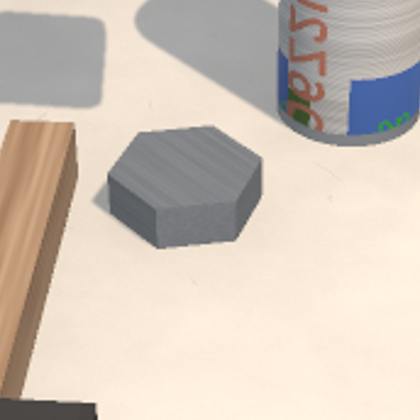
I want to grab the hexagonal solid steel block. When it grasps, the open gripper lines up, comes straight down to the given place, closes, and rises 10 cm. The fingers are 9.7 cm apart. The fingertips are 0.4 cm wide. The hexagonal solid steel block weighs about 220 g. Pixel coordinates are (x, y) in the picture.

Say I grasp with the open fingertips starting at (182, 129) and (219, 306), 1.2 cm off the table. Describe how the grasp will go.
It's held firmly, and lifts cleanly.
